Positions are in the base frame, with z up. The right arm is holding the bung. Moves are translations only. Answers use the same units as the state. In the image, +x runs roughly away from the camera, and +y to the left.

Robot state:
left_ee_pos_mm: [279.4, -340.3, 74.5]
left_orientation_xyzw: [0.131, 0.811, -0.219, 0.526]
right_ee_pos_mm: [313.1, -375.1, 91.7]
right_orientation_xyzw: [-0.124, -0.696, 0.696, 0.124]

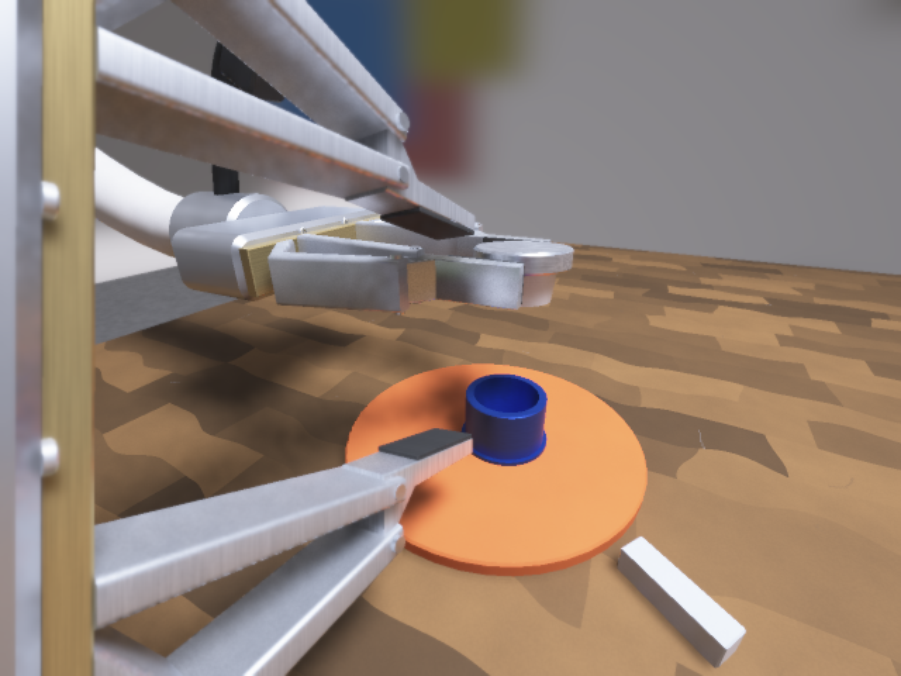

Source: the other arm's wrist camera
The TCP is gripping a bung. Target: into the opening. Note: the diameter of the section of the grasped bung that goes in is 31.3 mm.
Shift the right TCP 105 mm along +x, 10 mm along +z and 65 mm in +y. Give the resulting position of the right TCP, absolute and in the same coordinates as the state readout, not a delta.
[418.1, -310.1, 101.7]
